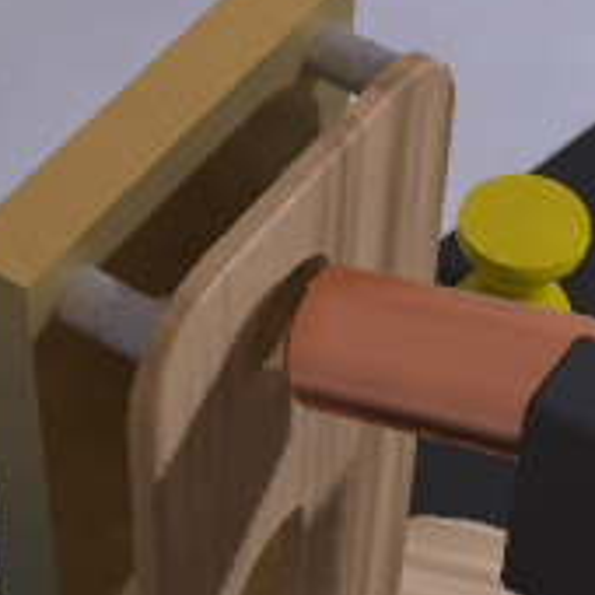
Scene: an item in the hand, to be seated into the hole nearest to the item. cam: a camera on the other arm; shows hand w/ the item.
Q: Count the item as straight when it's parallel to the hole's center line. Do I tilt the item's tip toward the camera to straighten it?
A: Yes.
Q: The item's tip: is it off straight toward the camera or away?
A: Away, by 7°.
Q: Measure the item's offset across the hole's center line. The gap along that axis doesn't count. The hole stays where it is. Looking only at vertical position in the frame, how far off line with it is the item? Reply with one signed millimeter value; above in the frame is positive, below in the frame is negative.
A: +0.6 mm
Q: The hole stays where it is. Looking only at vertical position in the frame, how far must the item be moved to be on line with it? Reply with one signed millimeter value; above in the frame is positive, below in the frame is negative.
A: -0.6 mm
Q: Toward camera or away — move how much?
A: 3.8 mm away from the camera.
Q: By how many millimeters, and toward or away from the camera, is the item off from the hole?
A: 3.8 mm toward the camera.
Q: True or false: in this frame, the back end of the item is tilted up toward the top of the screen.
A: True
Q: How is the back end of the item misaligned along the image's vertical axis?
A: Tilted up
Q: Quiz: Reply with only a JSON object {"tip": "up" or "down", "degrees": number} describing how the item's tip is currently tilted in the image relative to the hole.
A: {"tip": "down", "degrees": 13}
